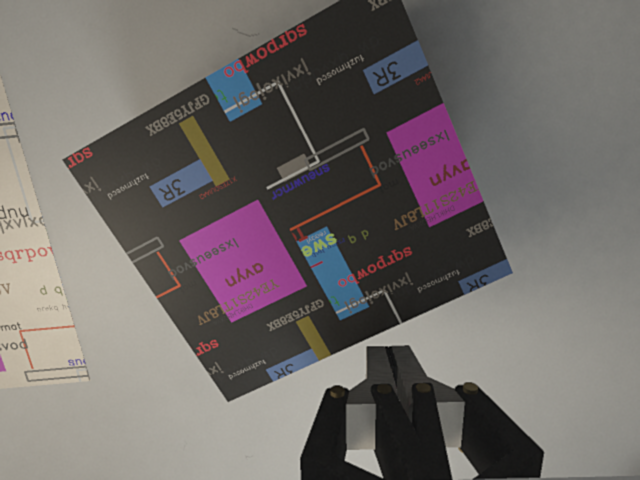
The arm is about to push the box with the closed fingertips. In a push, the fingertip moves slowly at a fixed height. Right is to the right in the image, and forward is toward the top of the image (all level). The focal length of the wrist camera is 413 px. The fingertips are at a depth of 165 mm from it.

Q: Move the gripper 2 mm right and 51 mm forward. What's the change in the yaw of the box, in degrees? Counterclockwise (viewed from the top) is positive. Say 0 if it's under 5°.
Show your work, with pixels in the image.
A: The push goes from [387, 365] to [400, 242].
In the image, it goes mostly up.
The center of mass is at [300, 200]. Projected to the push's height, it's at [298, 210].
The push's line passes right of the center of mass.
Pushing up, right of the center of mass, turns it counterclockwise.
Answer: 21

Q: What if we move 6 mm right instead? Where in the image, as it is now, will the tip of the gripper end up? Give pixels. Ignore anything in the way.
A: [401, 365]

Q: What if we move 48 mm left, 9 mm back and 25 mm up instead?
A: [260, 429]

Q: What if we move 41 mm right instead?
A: [488, 364]

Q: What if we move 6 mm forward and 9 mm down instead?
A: [384, 339]

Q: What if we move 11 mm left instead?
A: [360, 365]

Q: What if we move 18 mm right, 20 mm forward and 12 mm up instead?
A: [446, 334]
